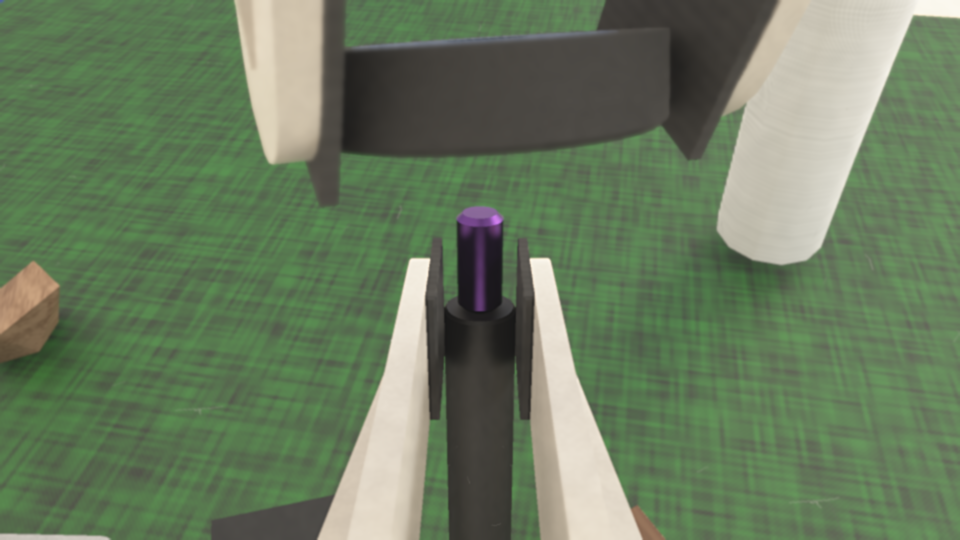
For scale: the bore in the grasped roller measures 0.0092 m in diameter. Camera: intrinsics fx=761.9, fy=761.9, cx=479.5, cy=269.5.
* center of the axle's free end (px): (480, 212)
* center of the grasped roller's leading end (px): (489, 128)
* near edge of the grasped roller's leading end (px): (489, 156)
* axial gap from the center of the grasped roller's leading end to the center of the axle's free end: 26 mm
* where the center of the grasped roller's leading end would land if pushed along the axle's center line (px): (488, 337)
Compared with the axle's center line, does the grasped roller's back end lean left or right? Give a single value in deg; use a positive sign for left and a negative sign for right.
4
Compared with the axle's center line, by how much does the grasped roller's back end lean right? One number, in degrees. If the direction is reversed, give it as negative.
-4
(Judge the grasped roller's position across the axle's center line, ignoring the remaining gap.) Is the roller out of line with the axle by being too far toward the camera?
Yes
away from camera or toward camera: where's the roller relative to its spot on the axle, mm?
toward camera, 44 mm
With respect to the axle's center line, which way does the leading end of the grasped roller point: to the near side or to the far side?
near side
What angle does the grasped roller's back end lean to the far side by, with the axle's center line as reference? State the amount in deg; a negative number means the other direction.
7
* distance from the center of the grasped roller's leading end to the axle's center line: 45 mm
